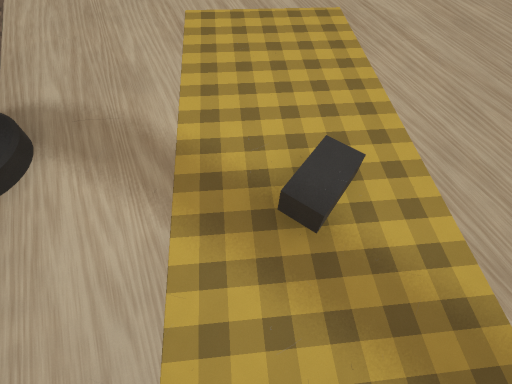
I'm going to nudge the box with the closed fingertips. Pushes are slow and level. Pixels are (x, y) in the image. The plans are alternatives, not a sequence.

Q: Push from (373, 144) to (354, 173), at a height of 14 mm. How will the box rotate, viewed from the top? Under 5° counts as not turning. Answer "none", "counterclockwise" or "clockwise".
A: clockwise

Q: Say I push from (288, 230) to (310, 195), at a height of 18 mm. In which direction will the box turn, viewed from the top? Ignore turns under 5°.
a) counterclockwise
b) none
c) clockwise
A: b

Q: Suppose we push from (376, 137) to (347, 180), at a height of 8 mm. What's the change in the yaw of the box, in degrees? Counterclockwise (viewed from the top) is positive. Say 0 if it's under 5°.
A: -18

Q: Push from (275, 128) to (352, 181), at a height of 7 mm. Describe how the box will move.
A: It slides, and turns clockwise by about 55° (seen from above).

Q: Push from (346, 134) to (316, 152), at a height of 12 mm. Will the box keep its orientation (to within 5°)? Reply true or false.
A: false

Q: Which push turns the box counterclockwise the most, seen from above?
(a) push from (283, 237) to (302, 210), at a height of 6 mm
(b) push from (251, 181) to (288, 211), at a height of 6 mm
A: (b)

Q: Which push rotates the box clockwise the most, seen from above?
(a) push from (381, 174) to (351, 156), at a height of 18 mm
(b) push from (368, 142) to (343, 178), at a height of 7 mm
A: (b)

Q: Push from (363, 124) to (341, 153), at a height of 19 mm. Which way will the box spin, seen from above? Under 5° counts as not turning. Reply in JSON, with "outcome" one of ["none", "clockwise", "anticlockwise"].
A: {"outcome": "none"}

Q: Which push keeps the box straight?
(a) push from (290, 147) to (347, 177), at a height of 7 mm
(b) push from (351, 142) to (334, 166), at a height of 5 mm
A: (b)

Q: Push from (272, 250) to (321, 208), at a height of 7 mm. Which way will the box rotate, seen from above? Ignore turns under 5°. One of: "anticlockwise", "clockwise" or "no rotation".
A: anticlockwise
